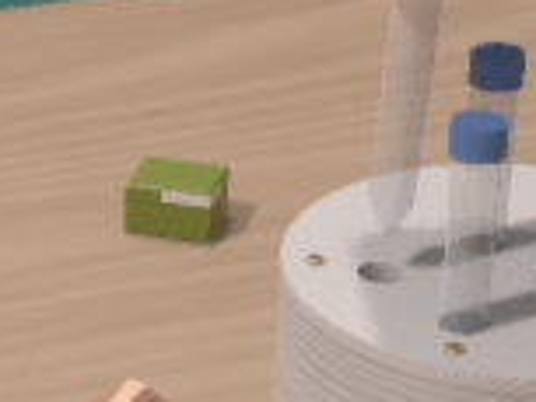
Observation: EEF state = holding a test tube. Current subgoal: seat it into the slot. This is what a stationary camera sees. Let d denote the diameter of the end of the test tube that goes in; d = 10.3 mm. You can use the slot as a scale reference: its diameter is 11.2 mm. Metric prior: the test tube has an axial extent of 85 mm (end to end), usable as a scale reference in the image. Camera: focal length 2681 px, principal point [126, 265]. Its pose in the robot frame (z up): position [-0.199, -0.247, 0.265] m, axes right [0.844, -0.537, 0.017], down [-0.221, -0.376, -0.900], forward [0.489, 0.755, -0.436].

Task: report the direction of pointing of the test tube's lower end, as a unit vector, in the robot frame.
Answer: [-0.06, 0.02, -1.00]
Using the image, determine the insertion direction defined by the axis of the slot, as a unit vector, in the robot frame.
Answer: [0.00, 0.00, -1.00]
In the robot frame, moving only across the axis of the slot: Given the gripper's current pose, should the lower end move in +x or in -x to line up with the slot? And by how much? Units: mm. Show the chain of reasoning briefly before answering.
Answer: Move right ≈ -0.6 mm, along [0.78, -0.63, 0.00]
Move away from the camera ≈ -0.6 mm, along [0.63, 0.78, 0.00]
x: -0.6 × 0.78 + -0.6 × 0.63 = -0.8 mm
Answer: -x, 0.8 mm
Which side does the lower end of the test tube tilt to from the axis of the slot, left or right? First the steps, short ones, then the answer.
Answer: Lower end at [386, 235]
50 mm back along its center line: [414, 23]
If it were straight, that would be at [400, 24]
The difference has a component of 13.9 px right
At about 4.68 px/mm, that's 13.9 / 4.68 = 3.0 mm
Its back end leans asin(3.0 / 50) = 3° that way, so its lower end points left
Answer: left
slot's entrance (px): [381, 272]
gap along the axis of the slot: 9.1 mm
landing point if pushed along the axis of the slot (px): [384, 271]
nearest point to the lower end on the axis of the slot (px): [384, 235]
